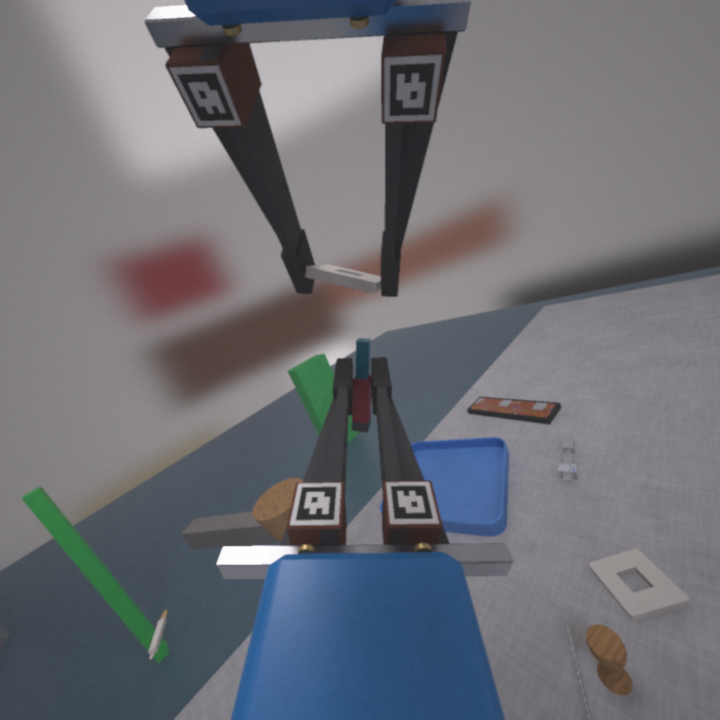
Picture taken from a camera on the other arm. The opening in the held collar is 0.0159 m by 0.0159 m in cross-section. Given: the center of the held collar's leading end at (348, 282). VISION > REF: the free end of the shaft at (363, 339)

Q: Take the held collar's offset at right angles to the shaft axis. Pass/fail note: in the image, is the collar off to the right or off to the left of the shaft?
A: Off to the left
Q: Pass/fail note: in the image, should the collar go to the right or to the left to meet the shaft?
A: To the right
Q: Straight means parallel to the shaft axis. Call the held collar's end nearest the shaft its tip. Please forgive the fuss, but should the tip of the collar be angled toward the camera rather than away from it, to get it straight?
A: Yes
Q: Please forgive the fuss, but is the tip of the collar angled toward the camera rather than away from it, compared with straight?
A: No
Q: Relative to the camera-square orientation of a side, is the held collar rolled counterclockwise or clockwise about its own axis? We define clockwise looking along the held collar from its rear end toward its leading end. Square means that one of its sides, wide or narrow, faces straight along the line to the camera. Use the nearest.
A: clockwise
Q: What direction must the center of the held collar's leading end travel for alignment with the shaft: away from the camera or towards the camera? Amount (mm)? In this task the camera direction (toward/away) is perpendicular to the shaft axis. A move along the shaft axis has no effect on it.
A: Unclear from this view: probably between 18.0 mm towards and 7.0 mm towards. A closer look or another angle would help.
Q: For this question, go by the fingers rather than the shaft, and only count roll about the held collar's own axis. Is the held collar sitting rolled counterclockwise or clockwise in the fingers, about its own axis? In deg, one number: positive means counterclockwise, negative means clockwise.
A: -6
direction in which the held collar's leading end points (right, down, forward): [-0.20, 0.91, 0.36]
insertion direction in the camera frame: [-0.02, 0.94, 0.34]
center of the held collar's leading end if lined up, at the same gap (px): (364, 284)
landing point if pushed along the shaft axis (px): (347, 334)
